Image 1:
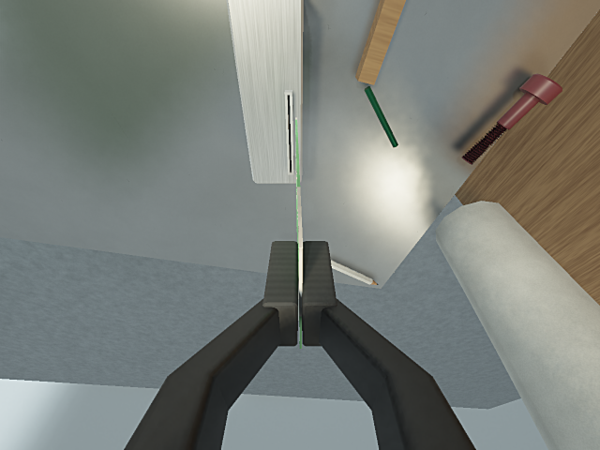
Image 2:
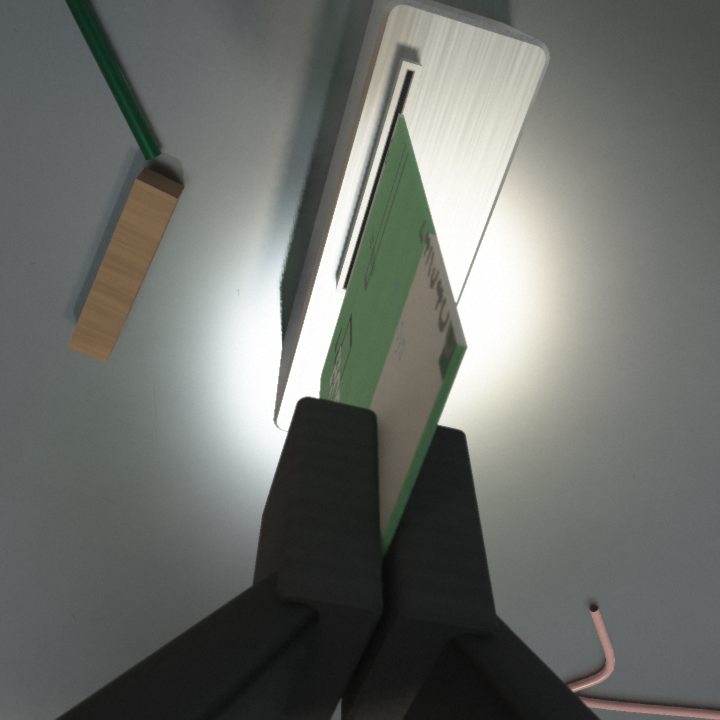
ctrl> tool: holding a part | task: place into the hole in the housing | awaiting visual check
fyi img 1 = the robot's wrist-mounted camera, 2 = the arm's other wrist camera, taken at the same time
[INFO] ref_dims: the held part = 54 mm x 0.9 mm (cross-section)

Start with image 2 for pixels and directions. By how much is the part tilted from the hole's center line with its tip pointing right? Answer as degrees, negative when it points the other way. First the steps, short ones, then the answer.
Tip at (358, 255)
50 mm back along its center line: (360, 393)
If it were straight, that would be at (370, 391)
The difference has a component of 10.1 px left
At about 7.58 px/mm, that's 10.1 / 7.58 = 1.3 mm
Its tail end leans asin(1.3 / 50) = 1° that way, so its tip points right
Answer: 1

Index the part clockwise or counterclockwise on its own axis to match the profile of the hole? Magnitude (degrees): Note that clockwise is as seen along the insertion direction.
0°

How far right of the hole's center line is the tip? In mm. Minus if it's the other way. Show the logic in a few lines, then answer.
Tip at (358, 255), hole at (376, 187)
Gap along the axis ≈ 44.2 mm
Pushed straight in, it lands at (352, 189)
Its miss has a component of 23.7 px left
Scale that way ≈ 4.19 px/mm
Offset = 23.7 / 4.19 = 5.7 mm
Answer: -5.7
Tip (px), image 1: (296, 167)
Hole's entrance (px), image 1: (289, 138)
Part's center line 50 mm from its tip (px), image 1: (298, 228)
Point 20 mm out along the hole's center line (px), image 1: (288, 151)
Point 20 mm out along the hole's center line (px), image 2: (381, 213)
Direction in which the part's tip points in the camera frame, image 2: [-0.01, -0.48, 0.88]
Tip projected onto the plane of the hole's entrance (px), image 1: (297, 135)
